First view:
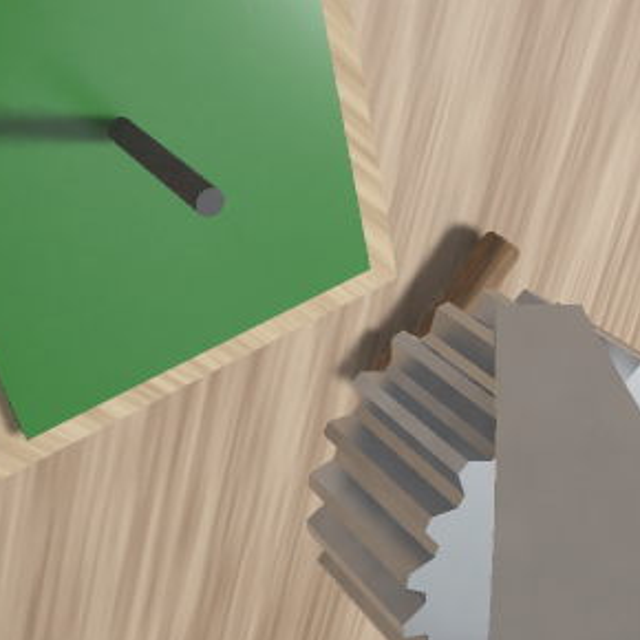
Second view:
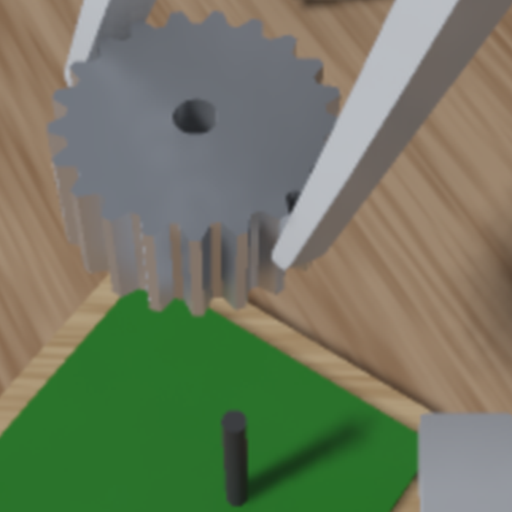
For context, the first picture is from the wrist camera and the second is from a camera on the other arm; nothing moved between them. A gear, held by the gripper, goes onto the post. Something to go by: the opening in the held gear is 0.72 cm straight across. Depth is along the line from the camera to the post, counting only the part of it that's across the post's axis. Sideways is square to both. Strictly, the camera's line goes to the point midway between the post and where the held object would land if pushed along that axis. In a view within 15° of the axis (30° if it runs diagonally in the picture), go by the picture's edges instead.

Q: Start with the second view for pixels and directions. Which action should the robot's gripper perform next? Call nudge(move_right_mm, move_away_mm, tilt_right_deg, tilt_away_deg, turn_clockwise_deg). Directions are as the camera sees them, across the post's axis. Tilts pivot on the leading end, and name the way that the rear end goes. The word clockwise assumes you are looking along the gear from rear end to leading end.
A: nudge(4.7, -5.2, -1, 1, 0)
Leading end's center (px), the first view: (460, 450)
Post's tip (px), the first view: (210, 202)
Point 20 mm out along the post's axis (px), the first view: (264, 246)
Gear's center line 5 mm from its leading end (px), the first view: (483, 470)
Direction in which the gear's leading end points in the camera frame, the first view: [-0.56, -0.39, 0.73]
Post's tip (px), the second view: (234, 421)
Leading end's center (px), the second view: (198, 196)
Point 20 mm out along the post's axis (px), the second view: (232, 376)
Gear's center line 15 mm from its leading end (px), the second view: (196, 140)
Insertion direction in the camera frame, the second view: [-0.04, 0.51, 0.86]
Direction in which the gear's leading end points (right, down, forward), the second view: [-0.06, 0.50, 0.86]
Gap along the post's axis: 72.9 mm
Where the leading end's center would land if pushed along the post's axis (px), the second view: (211, 400)
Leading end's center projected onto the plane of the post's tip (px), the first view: (213, 238)
